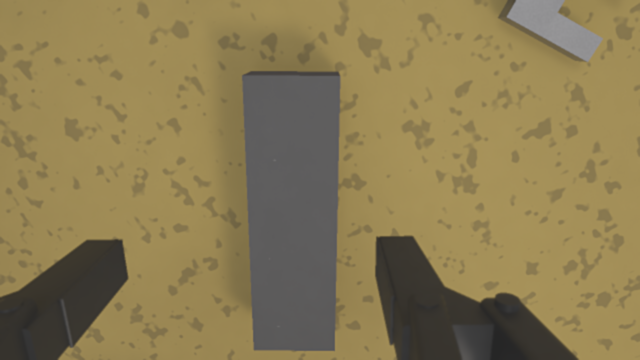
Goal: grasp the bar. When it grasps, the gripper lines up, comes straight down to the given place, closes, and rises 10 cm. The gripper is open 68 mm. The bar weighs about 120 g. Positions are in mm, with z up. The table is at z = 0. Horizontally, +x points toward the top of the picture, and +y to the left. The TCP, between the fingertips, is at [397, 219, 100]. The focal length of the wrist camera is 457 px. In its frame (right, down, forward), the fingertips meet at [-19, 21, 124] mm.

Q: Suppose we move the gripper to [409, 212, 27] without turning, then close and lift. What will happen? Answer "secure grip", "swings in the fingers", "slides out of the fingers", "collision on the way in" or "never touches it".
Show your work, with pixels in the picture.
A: Open fingertips: [212, 153] and [375, 150]
Their height above the table: 27 mm
Way in: clear.
Between the pads: nothing. They close 2 mm short of it.
Answer: never touches it

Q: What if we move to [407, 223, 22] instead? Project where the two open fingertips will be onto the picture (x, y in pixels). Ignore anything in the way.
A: [191, 155] and [349, 152]
